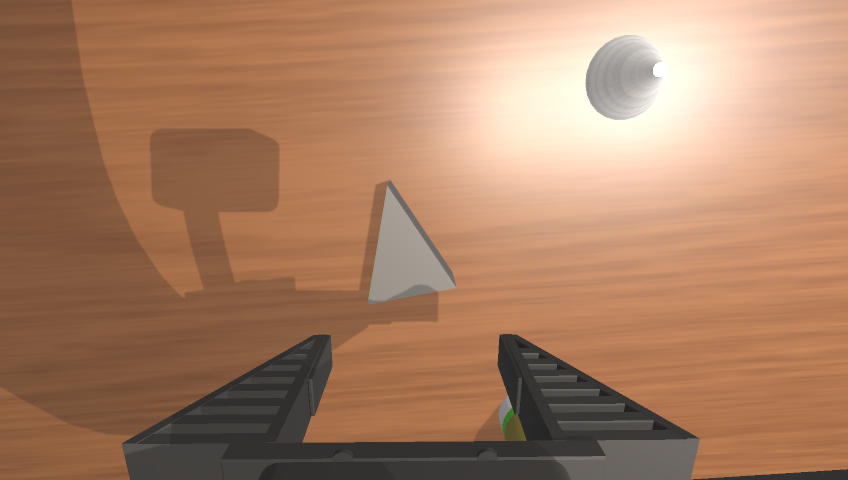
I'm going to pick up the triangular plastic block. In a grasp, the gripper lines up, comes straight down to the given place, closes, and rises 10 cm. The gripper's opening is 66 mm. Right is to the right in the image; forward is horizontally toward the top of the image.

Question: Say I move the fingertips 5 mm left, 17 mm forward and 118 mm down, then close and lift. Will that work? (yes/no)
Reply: yes

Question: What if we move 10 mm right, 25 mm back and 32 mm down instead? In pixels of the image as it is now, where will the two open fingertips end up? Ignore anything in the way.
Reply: [369, 361] and [503, 361]

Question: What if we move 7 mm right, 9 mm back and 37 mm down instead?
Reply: [363, 327] and [497, 327]
